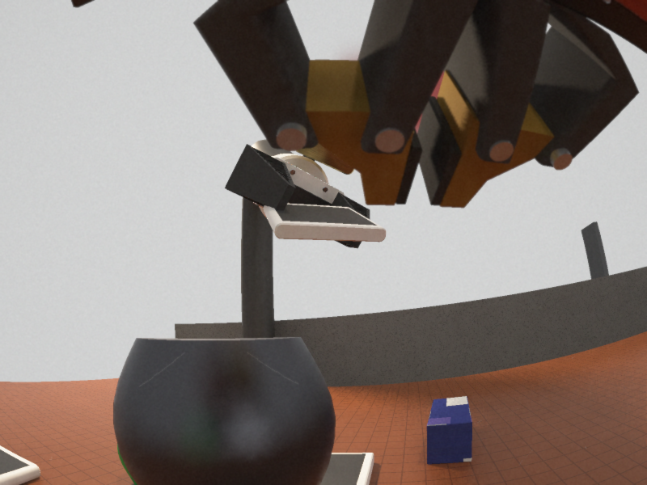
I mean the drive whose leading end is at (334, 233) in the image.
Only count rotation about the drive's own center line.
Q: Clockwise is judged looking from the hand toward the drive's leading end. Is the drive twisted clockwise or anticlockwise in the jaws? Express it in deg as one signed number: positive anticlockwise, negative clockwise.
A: -23
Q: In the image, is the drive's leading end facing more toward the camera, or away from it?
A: toward
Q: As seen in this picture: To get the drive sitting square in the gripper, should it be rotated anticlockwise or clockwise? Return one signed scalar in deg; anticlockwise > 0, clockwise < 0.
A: -23
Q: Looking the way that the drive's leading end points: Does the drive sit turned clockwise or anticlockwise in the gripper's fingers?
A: clockwise
